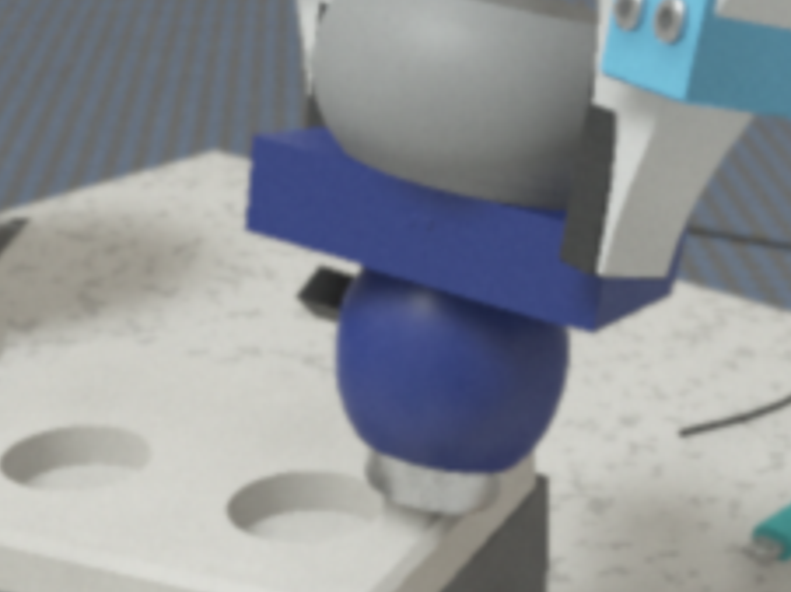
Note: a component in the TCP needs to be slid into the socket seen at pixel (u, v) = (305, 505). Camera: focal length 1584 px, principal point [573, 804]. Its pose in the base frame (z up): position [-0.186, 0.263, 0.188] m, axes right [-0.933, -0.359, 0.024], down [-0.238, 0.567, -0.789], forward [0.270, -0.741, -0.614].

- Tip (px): [431, 488]
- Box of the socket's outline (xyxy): [226, 470, 383, 543]
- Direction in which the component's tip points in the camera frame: [-0.20, 0.85, 0.49]
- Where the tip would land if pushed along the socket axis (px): [431, 503]
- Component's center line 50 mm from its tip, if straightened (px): [420, 189]
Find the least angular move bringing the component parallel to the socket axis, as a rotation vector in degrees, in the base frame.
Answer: [-11, 7, 0]
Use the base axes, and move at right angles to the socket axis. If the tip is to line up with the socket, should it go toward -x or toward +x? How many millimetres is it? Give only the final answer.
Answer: +x, 19.6 mm
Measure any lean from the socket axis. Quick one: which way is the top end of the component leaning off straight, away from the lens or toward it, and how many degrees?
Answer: Away from the lens, 6.5°
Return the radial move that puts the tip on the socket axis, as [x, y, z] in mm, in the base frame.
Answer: [19.6, 9.4, 0.0]
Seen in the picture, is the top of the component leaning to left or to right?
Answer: right
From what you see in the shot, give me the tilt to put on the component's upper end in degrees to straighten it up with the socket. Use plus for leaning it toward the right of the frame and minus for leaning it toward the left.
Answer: -11.0°
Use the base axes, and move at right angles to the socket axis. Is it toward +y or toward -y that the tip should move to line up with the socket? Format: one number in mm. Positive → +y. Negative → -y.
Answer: 9.4
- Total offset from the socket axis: 21.7 mm
